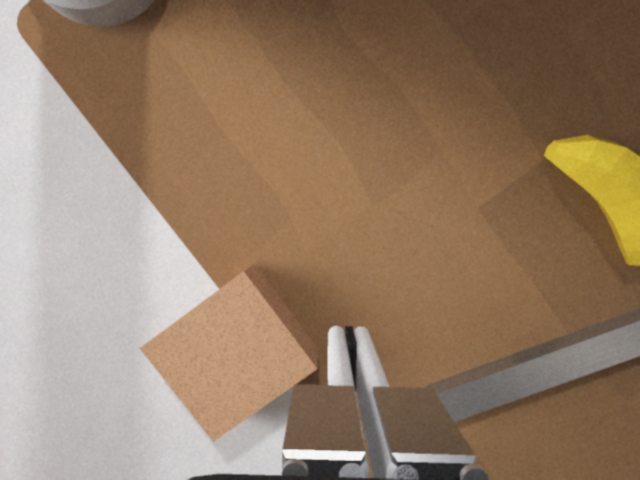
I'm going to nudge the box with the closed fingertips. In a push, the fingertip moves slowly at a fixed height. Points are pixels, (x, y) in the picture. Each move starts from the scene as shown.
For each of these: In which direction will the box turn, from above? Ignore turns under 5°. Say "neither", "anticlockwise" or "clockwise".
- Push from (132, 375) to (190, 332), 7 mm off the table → clockwise
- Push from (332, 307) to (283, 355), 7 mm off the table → clockwise
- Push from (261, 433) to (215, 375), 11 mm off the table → clockwise
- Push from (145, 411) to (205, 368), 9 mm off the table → neither
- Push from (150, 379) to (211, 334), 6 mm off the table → clockwise
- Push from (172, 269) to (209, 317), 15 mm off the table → neither
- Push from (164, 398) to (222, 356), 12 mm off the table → neither
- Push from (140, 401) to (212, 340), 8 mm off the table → clockwise
